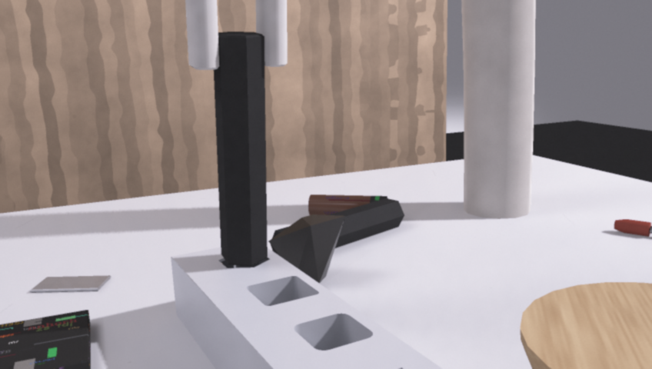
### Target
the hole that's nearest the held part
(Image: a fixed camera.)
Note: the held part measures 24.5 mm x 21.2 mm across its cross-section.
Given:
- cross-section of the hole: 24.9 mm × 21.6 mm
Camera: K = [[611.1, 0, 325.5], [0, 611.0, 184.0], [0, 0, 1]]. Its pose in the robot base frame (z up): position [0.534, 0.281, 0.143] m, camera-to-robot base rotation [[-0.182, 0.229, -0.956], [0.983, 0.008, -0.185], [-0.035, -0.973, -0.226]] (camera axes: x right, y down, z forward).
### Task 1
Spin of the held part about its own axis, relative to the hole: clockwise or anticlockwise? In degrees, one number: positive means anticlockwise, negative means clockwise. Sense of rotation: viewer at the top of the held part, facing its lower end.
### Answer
-3
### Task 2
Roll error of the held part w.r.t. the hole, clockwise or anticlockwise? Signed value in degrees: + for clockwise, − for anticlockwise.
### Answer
3
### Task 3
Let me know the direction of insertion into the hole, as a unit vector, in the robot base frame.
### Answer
[0.00, 0.00, -1.00]
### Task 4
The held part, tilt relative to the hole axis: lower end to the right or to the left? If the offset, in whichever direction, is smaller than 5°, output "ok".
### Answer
ok
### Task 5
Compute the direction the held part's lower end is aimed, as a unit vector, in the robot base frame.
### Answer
[-0.09, -0.07, -0.99]
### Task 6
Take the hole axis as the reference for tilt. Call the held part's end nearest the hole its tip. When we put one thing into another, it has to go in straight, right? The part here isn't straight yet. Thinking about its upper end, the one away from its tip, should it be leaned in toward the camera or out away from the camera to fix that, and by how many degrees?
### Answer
Out away from the camera, 6 degrees.
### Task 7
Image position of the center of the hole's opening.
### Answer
(244, 259)
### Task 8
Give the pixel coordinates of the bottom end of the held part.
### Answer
(244, 257)
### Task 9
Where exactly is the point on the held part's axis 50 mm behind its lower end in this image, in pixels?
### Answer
(241, 165)
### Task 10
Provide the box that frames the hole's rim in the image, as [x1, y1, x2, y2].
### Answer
[221, 252, 266, 267]
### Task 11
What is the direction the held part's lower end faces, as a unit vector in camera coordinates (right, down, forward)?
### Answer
[-0.02, 0.95, 0.32]
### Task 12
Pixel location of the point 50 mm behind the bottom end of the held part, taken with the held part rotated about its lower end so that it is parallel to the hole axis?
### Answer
(237, 163)
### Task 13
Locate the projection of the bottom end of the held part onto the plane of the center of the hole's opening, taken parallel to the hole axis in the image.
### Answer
(244, 259)
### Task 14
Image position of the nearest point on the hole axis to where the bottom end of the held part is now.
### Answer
(244, 257)
